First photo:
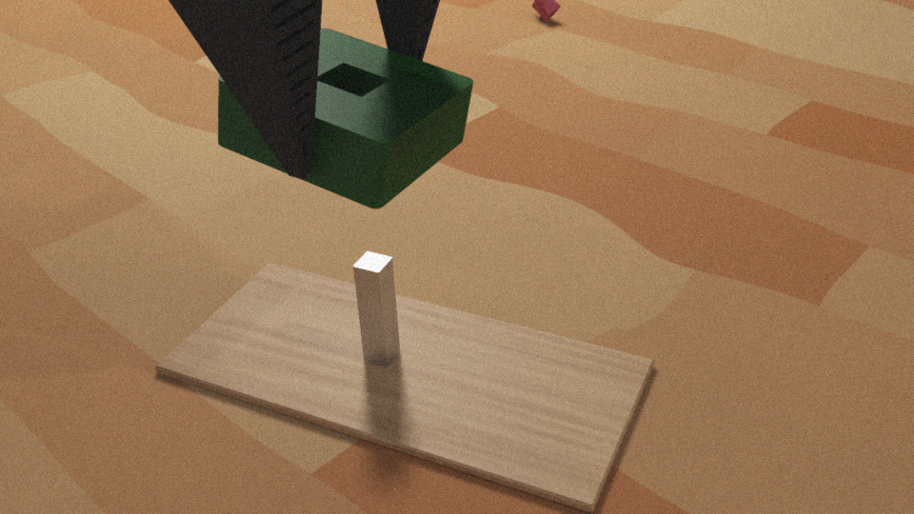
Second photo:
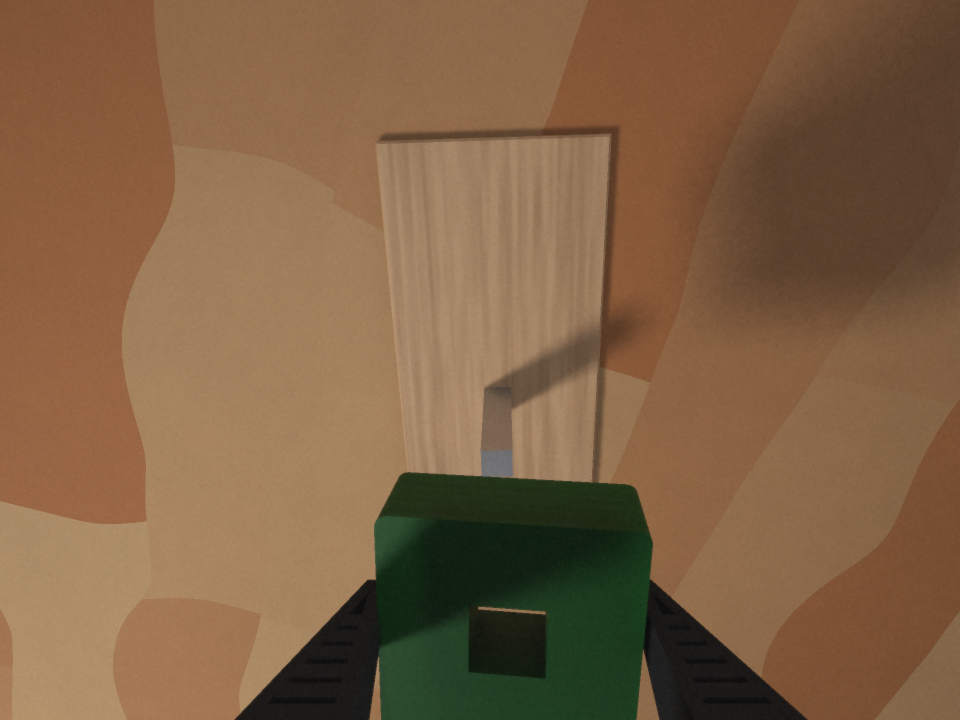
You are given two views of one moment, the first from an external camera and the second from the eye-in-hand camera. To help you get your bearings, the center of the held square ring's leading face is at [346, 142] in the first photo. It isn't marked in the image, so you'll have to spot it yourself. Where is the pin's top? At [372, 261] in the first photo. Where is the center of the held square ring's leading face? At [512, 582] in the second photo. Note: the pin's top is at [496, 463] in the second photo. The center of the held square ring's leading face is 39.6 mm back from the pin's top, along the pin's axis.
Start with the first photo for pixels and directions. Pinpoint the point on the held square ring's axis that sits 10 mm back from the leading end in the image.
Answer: [349, 107]
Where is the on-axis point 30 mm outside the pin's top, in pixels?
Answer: [363, 169]
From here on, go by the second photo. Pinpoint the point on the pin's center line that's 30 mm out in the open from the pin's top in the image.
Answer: [495, 542]
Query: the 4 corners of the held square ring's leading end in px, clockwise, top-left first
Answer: [397, 470], [638, 484], [621, 687], [402, 668]
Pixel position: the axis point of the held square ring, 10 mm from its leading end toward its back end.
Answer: [510, 614]
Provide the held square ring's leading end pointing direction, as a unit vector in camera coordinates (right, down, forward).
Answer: [0.10, -0.26, 0.96]
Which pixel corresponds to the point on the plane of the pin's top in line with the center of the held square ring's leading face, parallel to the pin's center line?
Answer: [510, 470]
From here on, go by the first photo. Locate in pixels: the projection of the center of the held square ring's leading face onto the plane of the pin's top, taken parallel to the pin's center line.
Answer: [359, 266]
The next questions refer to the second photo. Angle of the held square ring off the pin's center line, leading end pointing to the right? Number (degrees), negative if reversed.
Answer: 3.8
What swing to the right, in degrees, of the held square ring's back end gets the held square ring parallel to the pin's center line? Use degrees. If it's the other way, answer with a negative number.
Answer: 3.8
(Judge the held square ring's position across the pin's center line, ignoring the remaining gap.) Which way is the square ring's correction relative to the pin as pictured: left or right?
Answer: Left
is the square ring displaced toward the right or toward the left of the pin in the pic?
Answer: toward the right
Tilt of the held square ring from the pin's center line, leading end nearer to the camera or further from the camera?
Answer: Further
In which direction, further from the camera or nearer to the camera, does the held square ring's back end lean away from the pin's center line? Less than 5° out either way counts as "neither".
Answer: Nearer
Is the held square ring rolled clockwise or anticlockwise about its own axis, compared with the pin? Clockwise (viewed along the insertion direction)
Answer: Clockwise
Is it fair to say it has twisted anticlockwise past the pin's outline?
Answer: No
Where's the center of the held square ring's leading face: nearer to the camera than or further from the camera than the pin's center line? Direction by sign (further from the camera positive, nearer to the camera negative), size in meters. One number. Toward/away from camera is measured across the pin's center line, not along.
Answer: 0.002
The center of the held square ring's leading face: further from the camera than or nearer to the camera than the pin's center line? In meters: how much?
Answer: 0.002 m further
